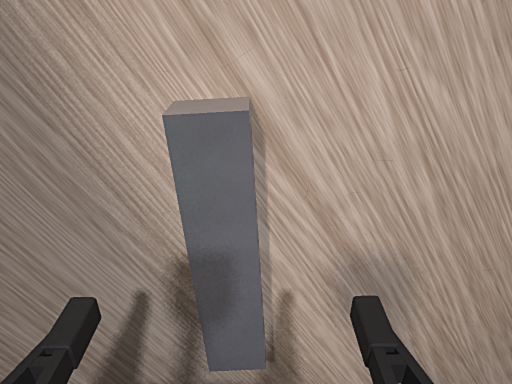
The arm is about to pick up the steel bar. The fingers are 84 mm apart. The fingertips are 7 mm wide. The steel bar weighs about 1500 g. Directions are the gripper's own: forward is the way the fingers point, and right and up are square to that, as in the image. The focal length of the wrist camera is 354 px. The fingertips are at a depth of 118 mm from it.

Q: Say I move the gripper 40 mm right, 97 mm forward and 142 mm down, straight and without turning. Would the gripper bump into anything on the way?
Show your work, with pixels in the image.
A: Path of the gripper's tip: (225, 307) to (294, 345)
Height above the table: 98 mm to 1 mm
After 130 mm, a finger hits the steel bar at (218, 335).
Answer: Yes.
